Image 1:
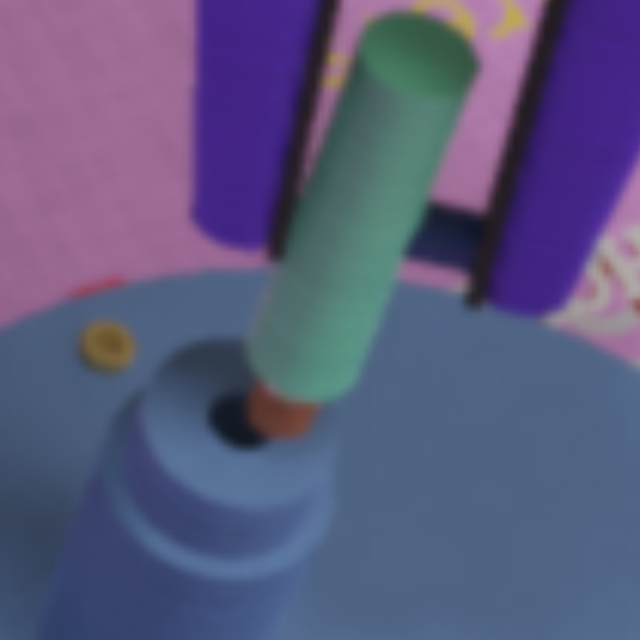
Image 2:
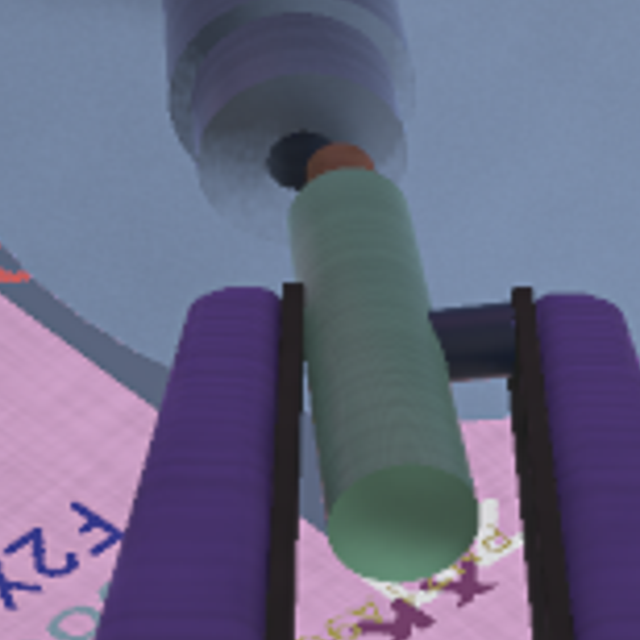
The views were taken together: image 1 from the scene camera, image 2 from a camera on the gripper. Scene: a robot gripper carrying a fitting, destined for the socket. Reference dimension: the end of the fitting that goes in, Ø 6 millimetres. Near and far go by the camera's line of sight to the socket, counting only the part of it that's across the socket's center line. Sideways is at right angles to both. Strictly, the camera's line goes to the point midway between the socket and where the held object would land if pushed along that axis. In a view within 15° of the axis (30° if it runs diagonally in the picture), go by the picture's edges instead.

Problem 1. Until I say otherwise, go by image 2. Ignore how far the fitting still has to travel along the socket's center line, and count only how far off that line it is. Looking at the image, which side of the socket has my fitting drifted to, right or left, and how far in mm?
Right, 3.0 mm
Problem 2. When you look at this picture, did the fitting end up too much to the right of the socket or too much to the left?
right
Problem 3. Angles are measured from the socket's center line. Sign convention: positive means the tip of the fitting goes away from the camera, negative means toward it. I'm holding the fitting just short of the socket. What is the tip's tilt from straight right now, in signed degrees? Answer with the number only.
7
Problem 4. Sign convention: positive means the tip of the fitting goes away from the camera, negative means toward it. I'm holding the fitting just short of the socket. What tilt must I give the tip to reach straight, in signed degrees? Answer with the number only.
-7
